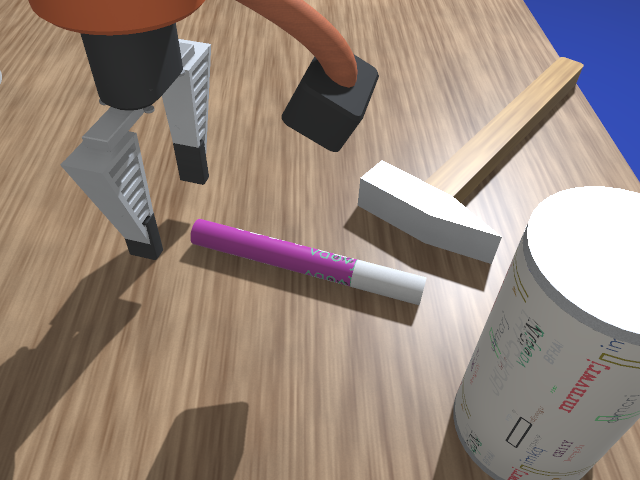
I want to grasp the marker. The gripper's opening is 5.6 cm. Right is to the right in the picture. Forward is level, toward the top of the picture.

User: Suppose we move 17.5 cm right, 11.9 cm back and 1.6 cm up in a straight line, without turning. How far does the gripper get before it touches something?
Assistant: About 8.2 cm
